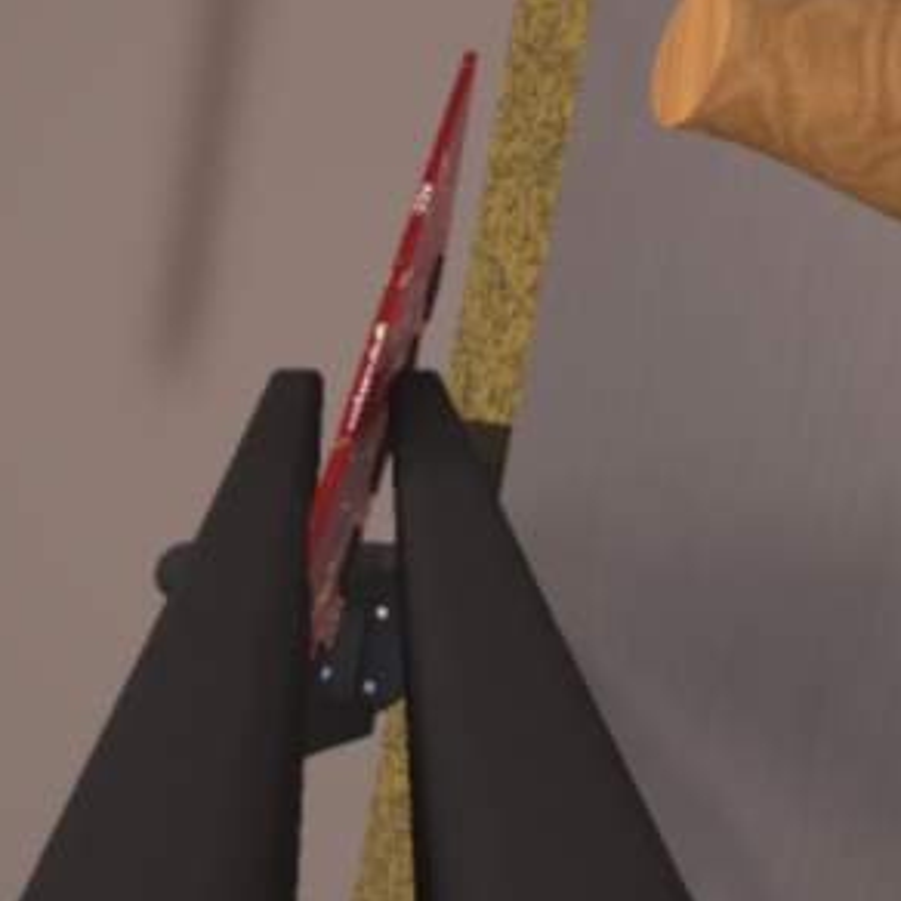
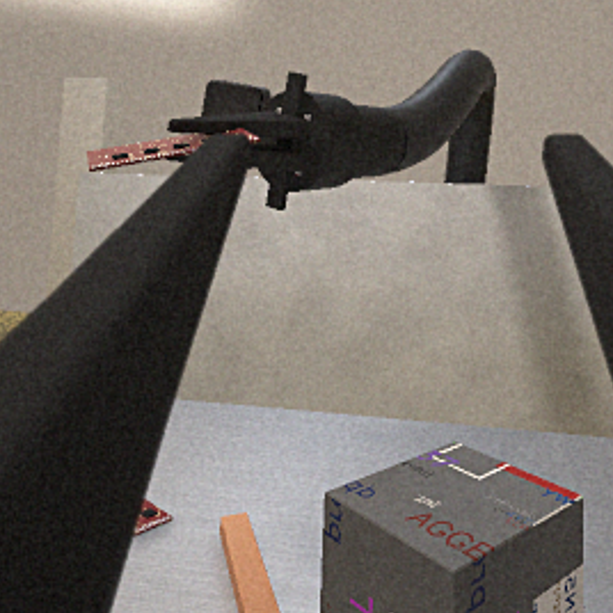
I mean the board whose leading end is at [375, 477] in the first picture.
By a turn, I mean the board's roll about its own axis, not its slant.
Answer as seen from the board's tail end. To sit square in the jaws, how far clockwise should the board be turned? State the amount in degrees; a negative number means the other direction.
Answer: -17

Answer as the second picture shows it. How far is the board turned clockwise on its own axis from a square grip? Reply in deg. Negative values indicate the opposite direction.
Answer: -17

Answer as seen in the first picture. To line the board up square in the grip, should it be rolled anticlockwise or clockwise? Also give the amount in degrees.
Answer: 17° anticlockwise

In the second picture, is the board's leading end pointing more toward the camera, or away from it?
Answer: Toward
